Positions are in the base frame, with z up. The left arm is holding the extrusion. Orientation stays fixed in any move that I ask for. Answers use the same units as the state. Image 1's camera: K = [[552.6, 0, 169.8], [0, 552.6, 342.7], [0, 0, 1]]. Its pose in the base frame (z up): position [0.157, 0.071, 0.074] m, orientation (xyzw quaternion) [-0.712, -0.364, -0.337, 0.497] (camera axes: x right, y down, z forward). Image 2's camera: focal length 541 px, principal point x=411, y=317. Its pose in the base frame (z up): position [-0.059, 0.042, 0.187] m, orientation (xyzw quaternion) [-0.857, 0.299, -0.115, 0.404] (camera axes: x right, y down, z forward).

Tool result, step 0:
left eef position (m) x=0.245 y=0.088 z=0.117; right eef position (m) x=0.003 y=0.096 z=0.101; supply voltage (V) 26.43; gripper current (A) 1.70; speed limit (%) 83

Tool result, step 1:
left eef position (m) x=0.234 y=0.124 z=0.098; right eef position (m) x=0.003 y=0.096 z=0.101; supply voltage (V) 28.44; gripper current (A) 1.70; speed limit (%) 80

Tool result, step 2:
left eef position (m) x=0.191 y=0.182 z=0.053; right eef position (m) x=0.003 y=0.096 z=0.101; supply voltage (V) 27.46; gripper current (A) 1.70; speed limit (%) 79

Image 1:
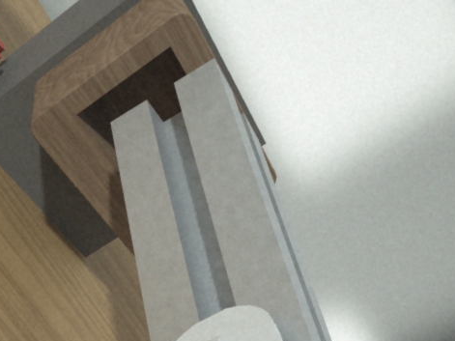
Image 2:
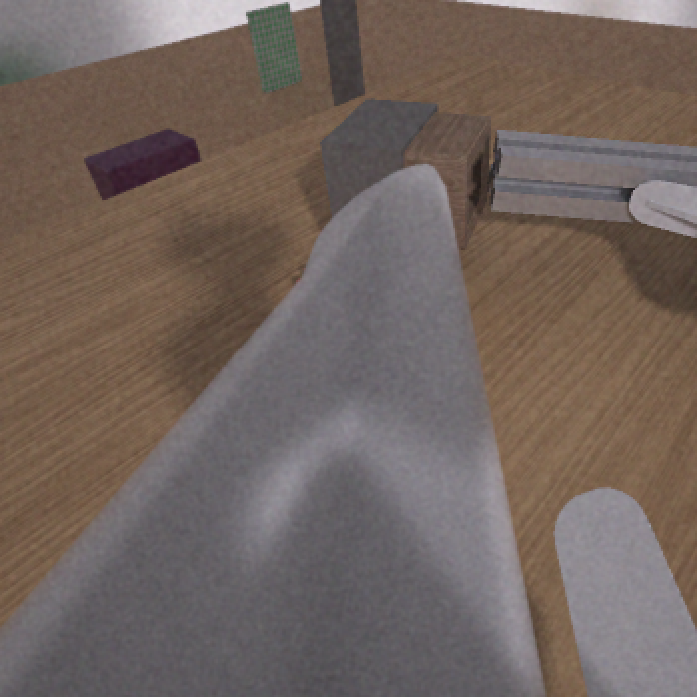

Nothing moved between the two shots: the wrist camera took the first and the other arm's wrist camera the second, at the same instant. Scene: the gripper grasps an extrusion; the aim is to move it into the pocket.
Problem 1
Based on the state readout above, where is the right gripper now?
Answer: x=0.003 y=0.096 z=0.101
